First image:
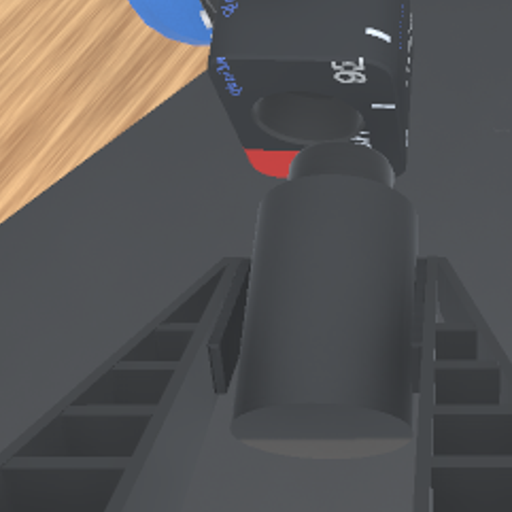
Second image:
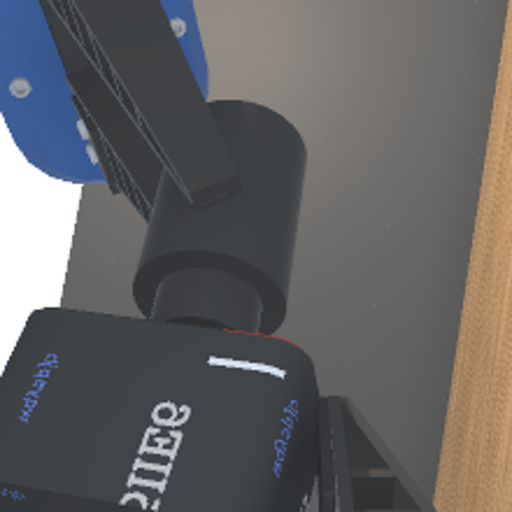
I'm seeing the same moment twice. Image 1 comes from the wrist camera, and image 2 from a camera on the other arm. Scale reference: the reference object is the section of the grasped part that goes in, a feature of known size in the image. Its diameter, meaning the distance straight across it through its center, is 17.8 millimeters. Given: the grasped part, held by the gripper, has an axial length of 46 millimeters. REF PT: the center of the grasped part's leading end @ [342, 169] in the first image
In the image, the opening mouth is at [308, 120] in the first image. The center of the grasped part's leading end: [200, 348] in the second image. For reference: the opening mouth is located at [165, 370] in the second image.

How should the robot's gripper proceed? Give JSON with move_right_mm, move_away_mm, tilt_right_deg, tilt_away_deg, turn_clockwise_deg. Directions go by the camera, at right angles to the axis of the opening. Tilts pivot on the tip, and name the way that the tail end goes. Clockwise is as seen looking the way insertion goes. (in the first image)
{"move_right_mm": -6.6, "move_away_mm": -0.4, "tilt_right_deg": -1, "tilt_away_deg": 8, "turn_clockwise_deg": 0}
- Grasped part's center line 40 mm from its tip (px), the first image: [325, 394]
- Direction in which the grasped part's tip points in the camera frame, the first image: [-0.01, -0.85, 0.53]
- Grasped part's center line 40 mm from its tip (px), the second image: [234, 174]
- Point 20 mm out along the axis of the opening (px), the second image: [202, 267]
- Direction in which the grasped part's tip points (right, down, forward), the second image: [-0.11, 0.78, -0.61]
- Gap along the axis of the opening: 9 mm
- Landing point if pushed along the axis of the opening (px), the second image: [184, 393]
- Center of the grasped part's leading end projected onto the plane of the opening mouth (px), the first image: [346, 125]
